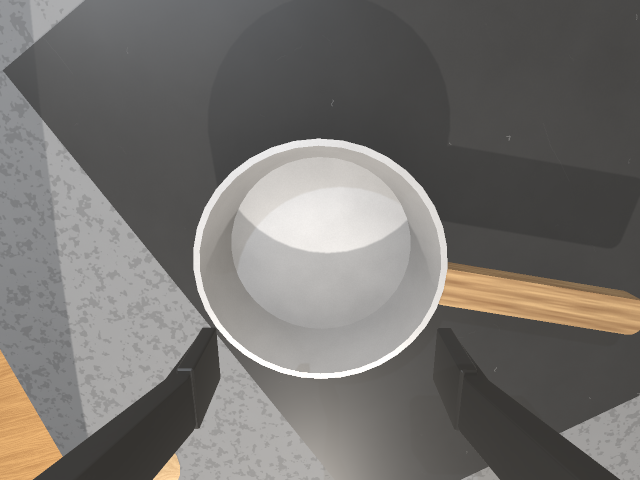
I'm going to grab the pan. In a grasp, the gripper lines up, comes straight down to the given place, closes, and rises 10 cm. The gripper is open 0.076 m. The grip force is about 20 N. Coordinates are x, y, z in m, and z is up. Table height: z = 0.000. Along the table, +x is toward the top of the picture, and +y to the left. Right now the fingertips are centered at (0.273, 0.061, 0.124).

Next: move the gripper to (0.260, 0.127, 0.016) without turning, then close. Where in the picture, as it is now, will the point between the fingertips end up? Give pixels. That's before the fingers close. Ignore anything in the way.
(221, 275)

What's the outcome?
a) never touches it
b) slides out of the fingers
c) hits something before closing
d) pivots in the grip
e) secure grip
d

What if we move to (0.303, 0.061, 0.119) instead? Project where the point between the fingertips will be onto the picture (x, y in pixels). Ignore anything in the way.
(326, 269)

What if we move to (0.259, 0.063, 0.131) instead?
(321, 403)

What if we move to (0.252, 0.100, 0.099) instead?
(236, 363)

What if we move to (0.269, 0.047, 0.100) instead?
(360, 329)

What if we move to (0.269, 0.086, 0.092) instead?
(268, 321)

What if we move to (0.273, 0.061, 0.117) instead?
(326, 342)

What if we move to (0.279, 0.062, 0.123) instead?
(324, 337)
